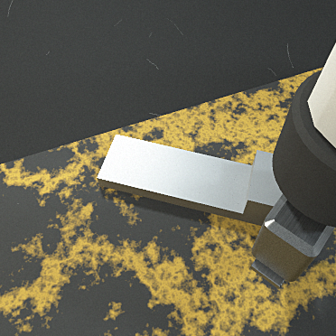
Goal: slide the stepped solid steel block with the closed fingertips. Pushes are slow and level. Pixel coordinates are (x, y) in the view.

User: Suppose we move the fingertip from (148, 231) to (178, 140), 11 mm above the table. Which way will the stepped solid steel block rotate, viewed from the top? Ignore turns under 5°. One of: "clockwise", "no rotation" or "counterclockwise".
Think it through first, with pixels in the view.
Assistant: In the view, it goes mostly up.
The center of mass is at (213, 181).
The push's line passes left of the center of mass.
Pushing up, left of the center of mass, turns it clockwise.
Answer: clockwise
